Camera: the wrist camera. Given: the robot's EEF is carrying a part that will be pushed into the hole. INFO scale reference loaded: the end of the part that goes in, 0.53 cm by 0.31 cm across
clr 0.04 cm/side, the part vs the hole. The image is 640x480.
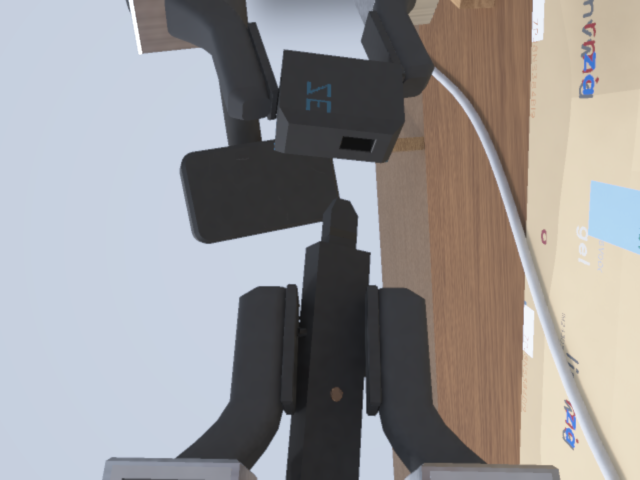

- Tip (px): (341, 200)
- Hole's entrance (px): (357, 144)
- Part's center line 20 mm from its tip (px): (333, 313)
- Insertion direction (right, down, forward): [0.02, -0.88, 0.47]
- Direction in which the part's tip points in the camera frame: [0.08, -0.95, 0.30]
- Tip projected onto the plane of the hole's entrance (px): (341, 141)
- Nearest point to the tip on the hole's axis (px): (358, 202)

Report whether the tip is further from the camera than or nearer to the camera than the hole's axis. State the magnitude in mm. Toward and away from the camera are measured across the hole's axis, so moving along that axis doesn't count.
1 mm nearer

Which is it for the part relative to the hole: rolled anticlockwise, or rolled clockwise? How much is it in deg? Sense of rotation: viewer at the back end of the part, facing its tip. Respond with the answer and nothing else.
20° clockwise

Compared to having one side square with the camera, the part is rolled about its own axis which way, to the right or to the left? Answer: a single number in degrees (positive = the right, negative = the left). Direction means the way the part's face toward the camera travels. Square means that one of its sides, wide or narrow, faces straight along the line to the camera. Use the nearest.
28

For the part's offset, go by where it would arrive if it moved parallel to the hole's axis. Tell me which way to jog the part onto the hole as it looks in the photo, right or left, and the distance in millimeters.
Right, 3 millimeters

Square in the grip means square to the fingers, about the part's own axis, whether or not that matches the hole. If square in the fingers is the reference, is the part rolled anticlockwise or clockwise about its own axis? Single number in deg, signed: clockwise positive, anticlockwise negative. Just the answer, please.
29

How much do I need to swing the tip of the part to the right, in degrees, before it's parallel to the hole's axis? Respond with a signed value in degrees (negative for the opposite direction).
-4

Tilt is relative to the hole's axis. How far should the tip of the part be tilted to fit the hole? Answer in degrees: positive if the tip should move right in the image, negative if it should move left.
-4°

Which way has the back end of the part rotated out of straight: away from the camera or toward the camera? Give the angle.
Away from the camera, 11°
